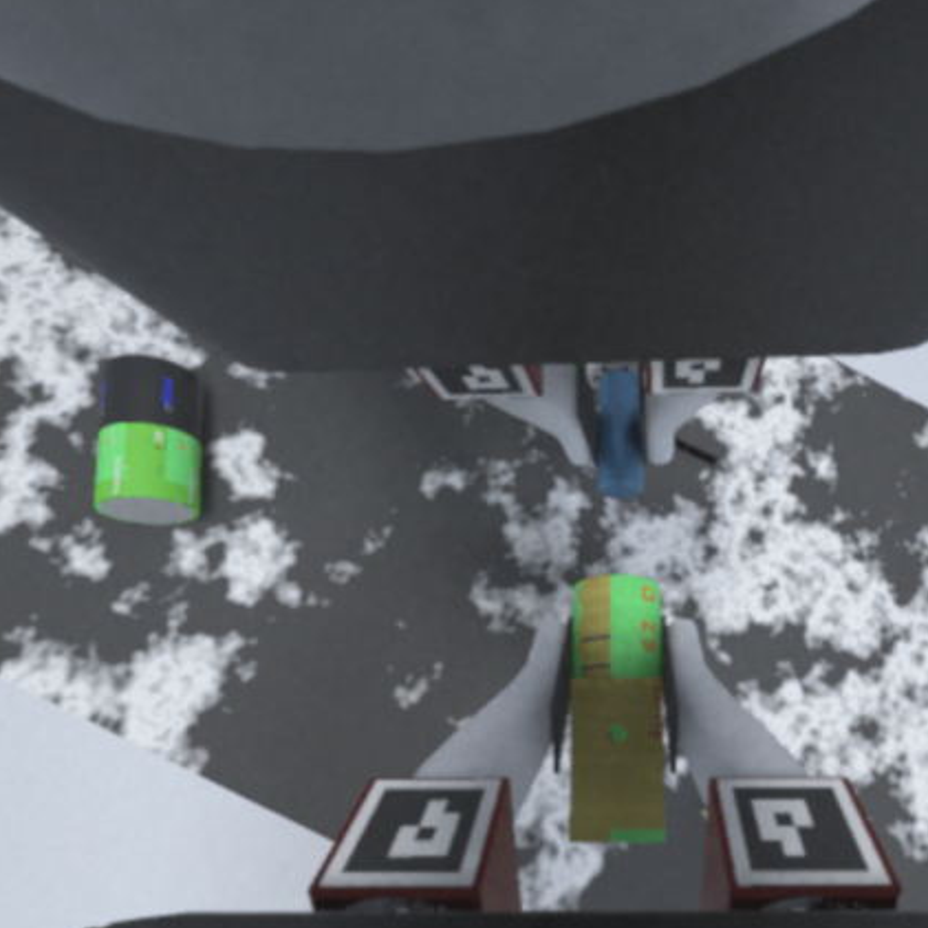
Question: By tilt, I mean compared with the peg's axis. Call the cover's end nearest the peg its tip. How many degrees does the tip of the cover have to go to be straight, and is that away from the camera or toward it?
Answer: 7°, toward the camera

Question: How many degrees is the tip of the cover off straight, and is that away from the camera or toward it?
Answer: 7°, away from the camera

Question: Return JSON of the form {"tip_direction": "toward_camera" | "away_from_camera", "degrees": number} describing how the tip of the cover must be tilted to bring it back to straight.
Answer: {"tip_direction": "toward_camera", "degrees": 7}

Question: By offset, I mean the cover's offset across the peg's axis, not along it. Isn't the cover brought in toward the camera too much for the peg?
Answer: Yes
